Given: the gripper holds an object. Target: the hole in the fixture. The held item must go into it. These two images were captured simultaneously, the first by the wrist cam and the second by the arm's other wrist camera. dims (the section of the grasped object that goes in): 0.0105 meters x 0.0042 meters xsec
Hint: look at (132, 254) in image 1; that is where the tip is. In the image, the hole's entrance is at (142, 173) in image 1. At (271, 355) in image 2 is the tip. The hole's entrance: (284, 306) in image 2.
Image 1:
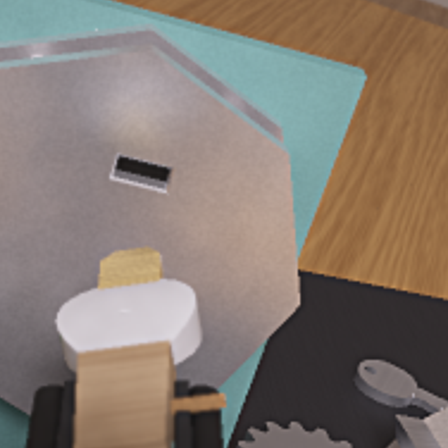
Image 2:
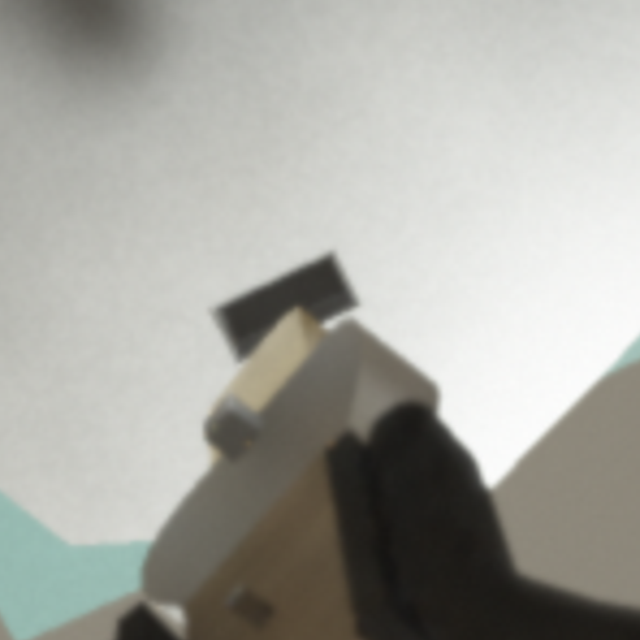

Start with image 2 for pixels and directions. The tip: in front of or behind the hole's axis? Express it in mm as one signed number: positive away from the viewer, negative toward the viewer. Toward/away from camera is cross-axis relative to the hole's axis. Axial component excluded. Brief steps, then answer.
Image 2: tip at (271, 355), hole at (284, 306)
Image 1: tip at (132, 254), hole at (142, 173)
Let g be the gap along the axis, d the offset away from image 2's camera, and s the offset to the right in image 2
s ≈ -1.6 mm
In image 2 it looks 3.4 mm out along the axis: 0.32 g + 0.95 d + 0.01 s = 3.4
In image 1 it looks 14.6 mm out along the axis: 0.4 g - 0.78 d - 0.48 s = 14.6
Solving: g = 25.1 mm, d = -4.9 mm
Final answer: -4.9

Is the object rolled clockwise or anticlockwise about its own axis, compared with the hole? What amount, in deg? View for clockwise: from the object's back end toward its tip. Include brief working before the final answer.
Across its tip, its midline runs from (247, 383) to (296, 326)
Matched to the hole, that would run from (236, 371) to (306, 338)
So it's rolled about 24° anticlockwise
Final answer: 24 deg anticlockwise

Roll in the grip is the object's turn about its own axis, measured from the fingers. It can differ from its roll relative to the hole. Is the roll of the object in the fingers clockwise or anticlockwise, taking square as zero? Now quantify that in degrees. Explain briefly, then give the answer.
Across its tip, its midline runs from (247, 383) to (296, 326)
Square in the fingers, that would run from (242, 379) to (300, 330)
So it's rolled about 9° anticlockwise
Final answer: 9 deg anticlockwise
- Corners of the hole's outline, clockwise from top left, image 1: (118, 156), (172, 169), (166, 191), (112, 177)
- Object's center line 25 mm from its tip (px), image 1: (129, 327)
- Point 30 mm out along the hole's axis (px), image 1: (140, 242)
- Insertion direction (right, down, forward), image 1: [0.00, -0.47, 0.88]
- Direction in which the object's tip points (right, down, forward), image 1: [0.00, -0.47, 0.88]
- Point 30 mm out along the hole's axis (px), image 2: (304, 438)
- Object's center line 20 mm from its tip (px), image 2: (284, 457)
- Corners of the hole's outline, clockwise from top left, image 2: (214, 311), (330, 255), (354, 302), (239, 357)
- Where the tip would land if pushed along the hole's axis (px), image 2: (258, 255)
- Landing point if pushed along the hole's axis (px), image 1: (135, 196)

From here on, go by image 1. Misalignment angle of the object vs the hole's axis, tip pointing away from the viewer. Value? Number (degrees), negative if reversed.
0
